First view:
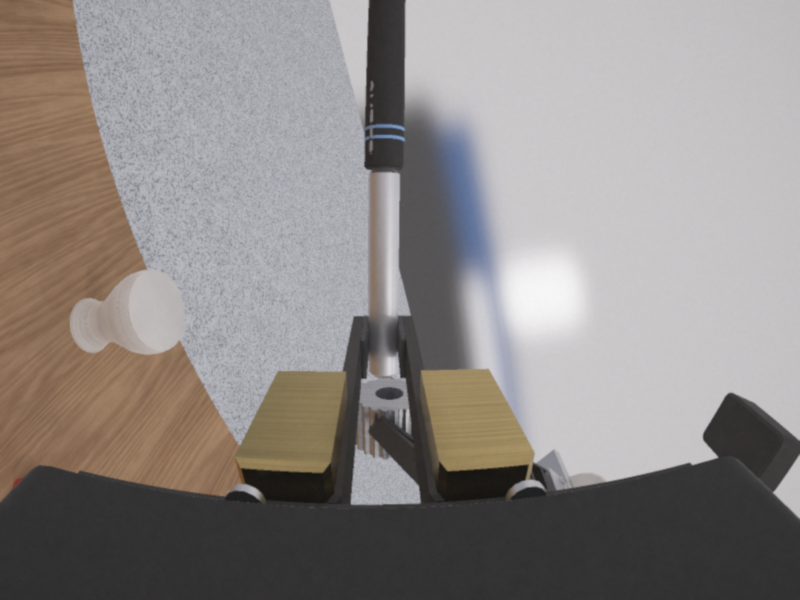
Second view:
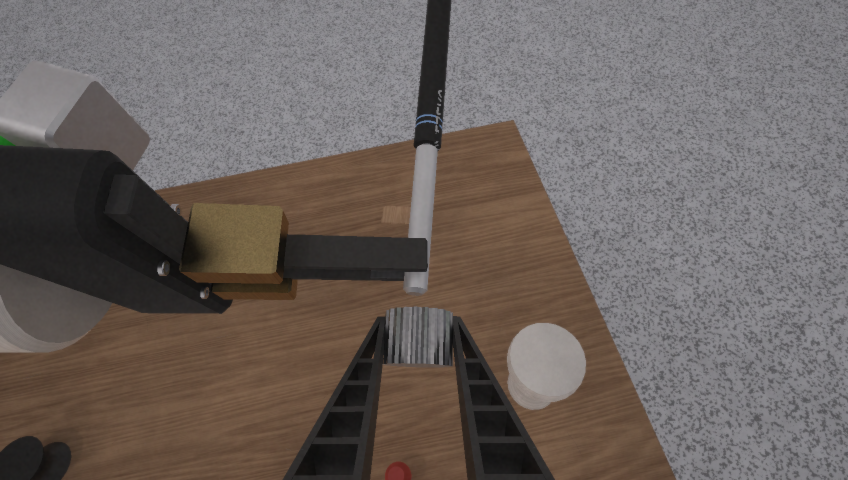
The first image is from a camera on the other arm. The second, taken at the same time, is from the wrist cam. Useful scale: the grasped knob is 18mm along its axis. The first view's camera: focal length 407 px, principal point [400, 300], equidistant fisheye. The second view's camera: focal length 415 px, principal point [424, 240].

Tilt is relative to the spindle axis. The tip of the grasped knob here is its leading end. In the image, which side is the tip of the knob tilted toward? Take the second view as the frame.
Left
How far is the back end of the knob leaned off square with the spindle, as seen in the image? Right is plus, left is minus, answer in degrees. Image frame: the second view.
3°
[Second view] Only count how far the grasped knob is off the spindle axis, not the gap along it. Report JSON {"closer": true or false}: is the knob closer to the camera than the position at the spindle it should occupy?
{"closer": true}
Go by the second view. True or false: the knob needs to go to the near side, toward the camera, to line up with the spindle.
False
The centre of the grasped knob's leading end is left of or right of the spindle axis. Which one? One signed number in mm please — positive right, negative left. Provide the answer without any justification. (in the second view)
2.2
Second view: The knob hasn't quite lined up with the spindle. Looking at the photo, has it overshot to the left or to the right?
It has overshot to the right.
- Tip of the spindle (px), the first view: [383, 375]
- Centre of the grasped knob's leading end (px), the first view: [389, 393]
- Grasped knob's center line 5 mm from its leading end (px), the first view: [389, 406]
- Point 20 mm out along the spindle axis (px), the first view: [383, 430]
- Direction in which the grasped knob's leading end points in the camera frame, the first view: [0.01, -0.97, -0.24]
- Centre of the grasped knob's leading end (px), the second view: [419, 312]
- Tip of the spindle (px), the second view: [414, 293]
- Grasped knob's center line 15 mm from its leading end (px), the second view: [418, 356]
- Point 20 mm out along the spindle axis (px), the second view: [410, 349]
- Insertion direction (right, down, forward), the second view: [0.08, -0.94, 0.34]
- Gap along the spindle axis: 7.1 mm
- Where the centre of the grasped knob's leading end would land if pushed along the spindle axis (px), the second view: [420, 293]
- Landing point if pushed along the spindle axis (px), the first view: [389, 372]
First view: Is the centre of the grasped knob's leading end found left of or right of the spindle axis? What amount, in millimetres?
Right, 2.0 mm
